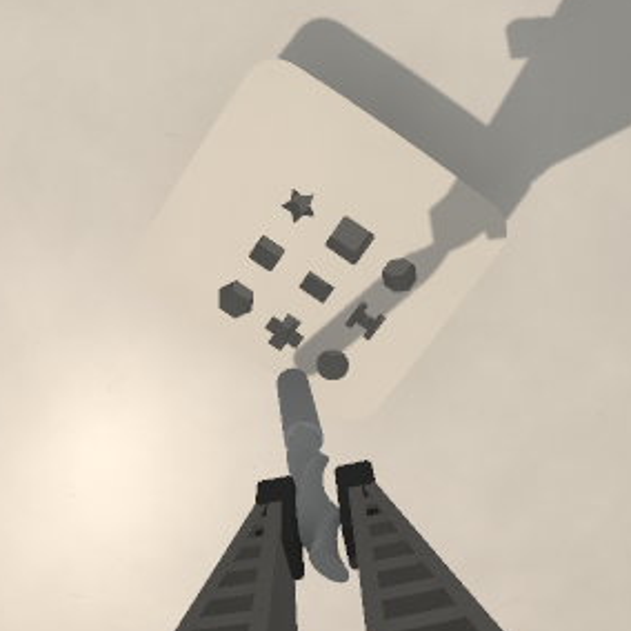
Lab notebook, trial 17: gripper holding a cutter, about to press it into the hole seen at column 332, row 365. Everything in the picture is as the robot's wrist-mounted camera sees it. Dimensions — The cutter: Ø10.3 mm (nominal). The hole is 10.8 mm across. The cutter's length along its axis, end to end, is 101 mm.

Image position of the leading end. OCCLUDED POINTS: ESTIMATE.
[292, 382]
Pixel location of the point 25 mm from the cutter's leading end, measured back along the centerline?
[298, 411]
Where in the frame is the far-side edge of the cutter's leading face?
[290, 394]
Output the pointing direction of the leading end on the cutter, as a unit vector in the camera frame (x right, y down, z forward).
[-0.06, -0.29, 0.96]
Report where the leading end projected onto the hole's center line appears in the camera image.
[331, 372]
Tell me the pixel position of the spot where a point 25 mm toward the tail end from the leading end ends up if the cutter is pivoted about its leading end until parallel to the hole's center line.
[283, 413]
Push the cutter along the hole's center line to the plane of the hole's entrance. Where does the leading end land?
[294, 374]
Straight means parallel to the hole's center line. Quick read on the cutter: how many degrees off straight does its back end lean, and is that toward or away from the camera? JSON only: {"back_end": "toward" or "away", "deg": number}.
{"back_end": "toward", "deg": 3}
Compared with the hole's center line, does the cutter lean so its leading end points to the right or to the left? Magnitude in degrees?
9 deg left
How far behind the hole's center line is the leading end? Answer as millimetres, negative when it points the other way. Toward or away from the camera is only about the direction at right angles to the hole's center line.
5.9
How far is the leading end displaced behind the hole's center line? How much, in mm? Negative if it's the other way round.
5.9
